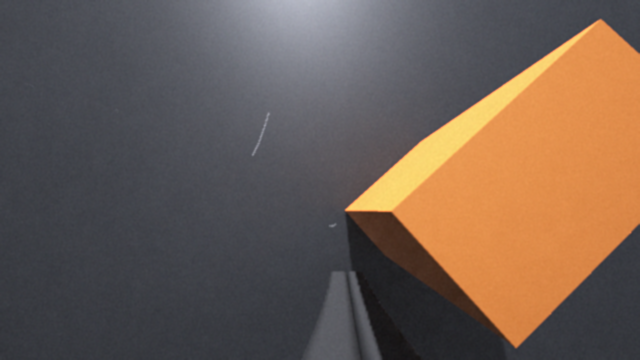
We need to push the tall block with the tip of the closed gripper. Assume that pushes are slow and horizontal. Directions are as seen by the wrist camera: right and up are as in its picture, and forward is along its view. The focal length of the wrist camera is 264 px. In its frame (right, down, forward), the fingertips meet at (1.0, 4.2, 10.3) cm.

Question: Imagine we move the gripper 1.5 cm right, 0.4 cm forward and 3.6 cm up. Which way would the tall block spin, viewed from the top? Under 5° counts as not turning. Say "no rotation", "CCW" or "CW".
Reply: CW
